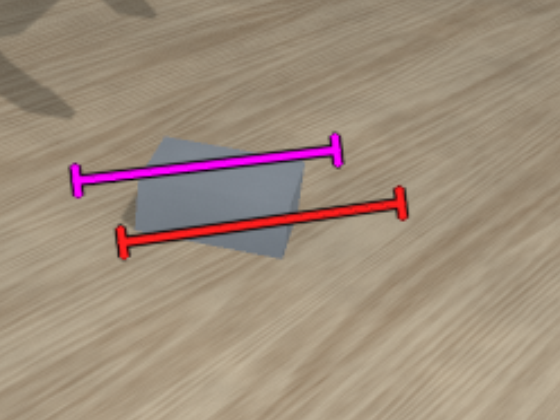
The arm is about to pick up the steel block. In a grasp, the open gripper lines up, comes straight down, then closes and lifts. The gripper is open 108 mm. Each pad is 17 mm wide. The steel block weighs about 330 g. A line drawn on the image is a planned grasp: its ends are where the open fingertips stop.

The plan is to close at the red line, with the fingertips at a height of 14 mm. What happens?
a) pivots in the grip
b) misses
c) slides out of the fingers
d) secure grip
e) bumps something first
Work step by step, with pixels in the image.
Open fingertips: (122, 242) and (401, 203)
Way in: clear.
The fingers overlap it by 7 mm from their tips.
They meet a corner or a slope.
That's too steep for friction to hold.
Answer: c
